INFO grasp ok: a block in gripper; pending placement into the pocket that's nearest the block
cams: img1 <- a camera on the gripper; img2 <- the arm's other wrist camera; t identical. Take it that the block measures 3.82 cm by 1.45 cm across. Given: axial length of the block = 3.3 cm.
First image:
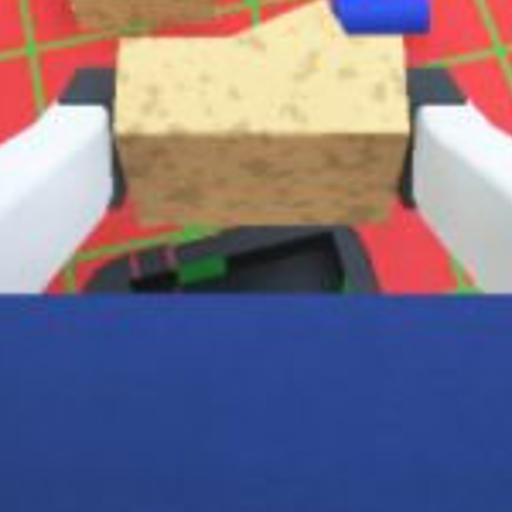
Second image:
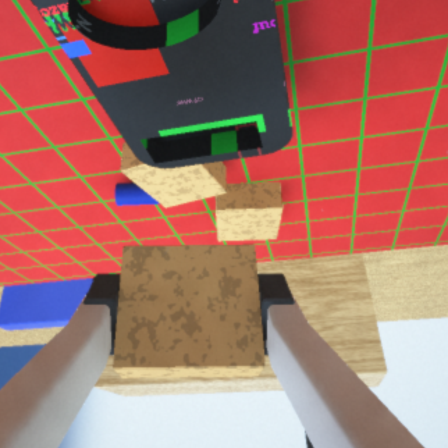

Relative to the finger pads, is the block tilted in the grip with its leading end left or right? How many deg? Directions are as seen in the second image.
left, 1°

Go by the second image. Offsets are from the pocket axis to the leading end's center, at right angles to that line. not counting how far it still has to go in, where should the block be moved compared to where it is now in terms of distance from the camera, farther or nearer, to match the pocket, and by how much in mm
nearer, 6 mm

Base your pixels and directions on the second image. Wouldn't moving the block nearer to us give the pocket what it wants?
Yes

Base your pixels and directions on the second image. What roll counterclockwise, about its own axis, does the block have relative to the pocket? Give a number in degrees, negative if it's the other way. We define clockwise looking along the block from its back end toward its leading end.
-14

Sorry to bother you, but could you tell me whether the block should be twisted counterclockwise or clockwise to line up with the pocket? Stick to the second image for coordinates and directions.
Counterclockwise

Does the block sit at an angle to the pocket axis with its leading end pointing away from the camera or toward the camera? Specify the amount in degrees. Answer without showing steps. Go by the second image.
0°

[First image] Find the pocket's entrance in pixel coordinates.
(241,292)

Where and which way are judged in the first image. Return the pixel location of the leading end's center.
(263,183)

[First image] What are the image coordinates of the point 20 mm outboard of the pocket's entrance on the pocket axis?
(238,255)

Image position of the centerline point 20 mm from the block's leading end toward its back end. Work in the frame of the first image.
(262,126)

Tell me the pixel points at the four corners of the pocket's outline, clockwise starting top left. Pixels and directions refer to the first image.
(129,279), (332,229), (355,306), (145,359)

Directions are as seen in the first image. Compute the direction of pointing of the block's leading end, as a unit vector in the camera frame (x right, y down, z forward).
[0.01, 0.48, 0.88]

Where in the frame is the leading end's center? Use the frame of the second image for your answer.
(189,254)

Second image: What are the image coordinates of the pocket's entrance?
(202,143)

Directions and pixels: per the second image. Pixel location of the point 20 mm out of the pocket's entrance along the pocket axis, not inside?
(203,196)

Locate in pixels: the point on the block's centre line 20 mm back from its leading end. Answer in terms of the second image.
(189,322)

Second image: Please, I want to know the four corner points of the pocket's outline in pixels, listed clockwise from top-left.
(140,139), (256,121), (263,147), (154,163)

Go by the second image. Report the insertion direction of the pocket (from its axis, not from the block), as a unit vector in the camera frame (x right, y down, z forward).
[-0.01, -0.83, 0.55]

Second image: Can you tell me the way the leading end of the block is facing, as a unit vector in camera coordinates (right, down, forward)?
[-0.01, -0.83, 0.56]

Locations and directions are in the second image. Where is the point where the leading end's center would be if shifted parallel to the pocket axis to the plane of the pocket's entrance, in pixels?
(189,153)

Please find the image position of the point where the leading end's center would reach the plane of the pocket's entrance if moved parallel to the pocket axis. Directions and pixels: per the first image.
(265,262)
